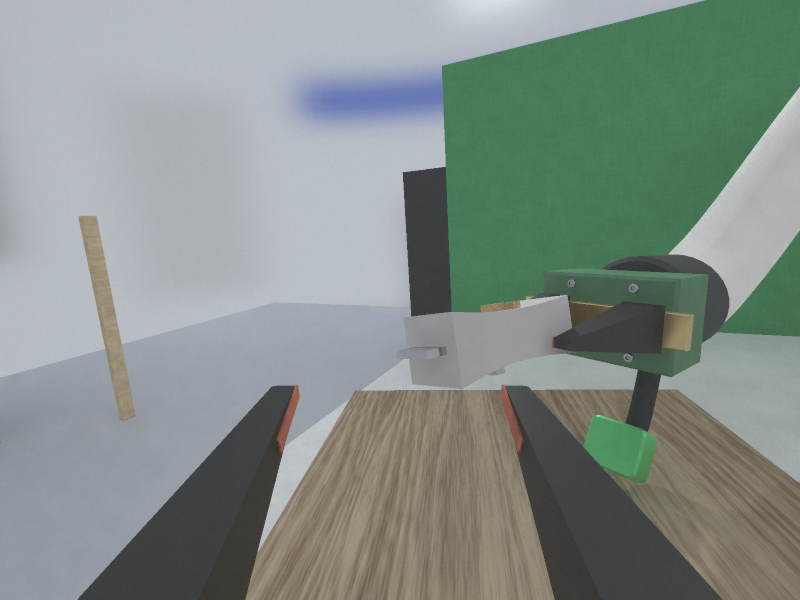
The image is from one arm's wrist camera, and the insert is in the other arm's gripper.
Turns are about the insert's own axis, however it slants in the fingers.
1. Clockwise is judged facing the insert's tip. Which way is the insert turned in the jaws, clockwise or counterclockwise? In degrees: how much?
Counterclockwise, 12°
